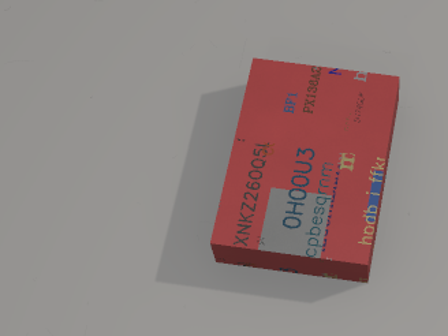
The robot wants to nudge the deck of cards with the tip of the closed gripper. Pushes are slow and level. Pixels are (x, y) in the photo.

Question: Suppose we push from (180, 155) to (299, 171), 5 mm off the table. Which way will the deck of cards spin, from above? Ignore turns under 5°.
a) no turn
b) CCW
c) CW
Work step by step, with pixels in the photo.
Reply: In the photo, it goes mostly right.
The center of mass is at (309, 167). Projected to the push's height, it's at (309, 173).
The push's line passes through the center of mass.
Pushing right, through the center of mass, slides it with almost no turn.
Answer: a
